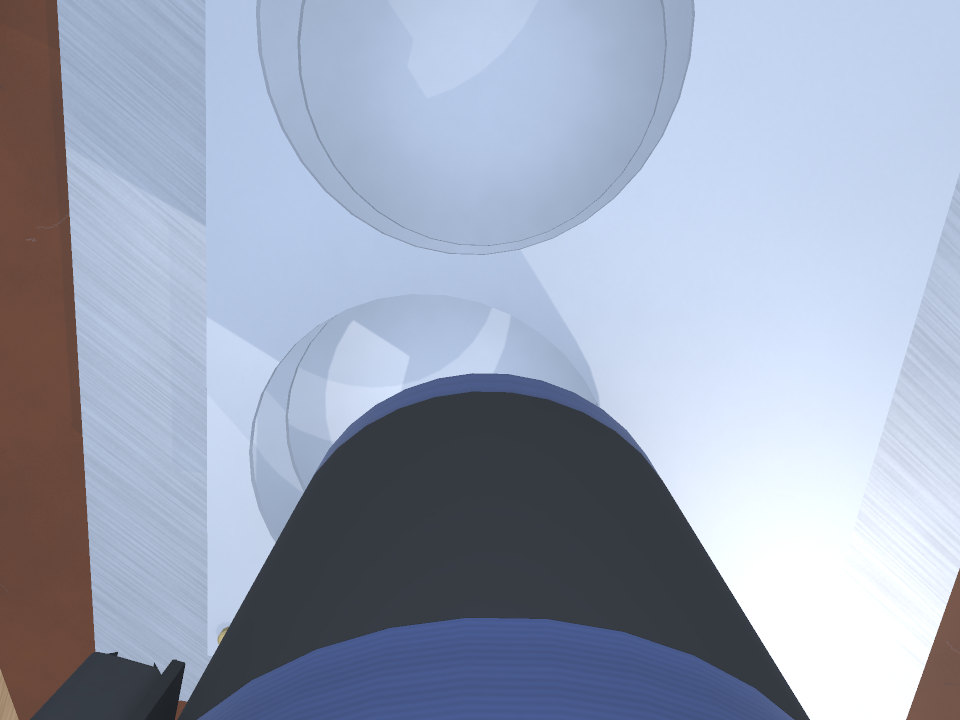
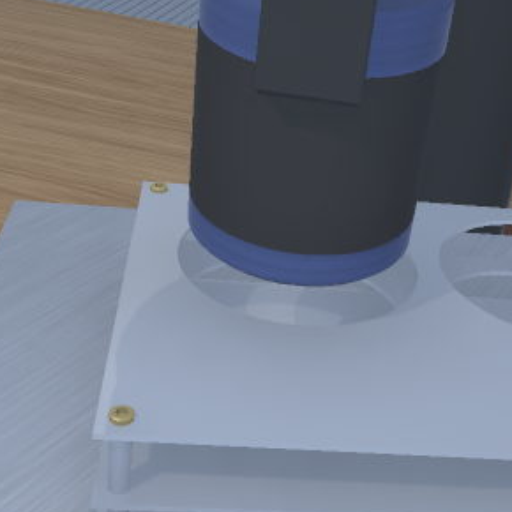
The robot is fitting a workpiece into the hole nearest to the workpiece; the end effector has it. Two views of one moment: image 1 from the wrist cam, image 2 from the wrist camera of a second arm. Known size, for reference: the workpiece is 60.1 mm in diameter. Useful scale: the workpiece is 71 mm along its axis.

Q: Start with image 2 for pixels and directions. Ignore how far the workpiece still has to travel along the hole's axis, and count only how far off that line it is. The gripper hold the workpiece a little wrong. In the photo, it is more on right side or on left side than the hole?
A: Left side
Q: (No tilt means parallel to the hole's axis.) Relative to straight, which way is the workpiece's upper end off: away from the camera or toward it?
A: Its upper end is off toward the camera.
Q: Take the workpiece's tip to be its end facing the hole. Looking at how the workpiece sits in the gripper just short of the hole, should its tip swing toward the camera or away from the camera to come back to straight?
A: Its tip should swing 4.0° toward the camera.
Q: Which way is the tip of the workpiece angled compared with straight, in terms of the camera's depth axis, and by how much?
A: Away from the camera, 4.0°
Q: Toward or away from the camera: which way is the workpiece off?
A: Toward the camera
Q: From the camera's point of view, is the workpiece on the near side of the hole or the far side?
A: The near side.
